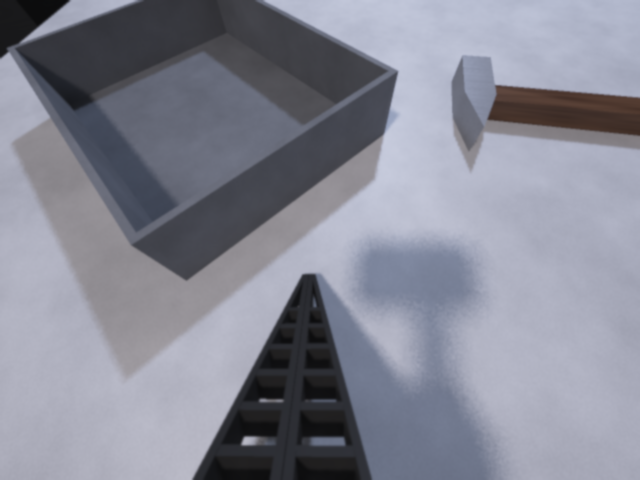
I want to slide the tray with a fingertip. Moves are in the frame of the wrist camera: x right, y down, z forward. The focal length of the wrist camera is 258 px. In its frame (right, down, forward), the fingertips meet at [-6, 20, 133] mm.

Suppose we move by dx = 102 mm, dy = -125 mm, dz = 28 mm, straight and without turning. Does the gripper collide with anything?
No.
